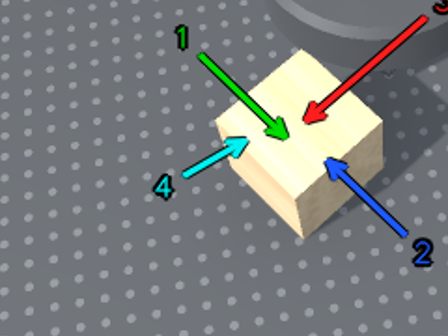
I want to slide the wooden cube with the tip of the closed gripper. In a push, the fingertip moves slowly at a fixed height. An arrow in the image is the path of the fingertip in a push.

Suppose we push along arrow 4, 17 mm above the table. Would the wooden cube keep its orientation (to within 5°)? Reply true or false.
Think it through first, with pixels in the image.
The push goes from [185, 174] to [244, 141].
In the image, it goes mostly right.
The center of mass is at [303, 145].
The push's line passes above the center of mass.
Pushing right, above the center of mass, turns it clockwise.
Answer: false
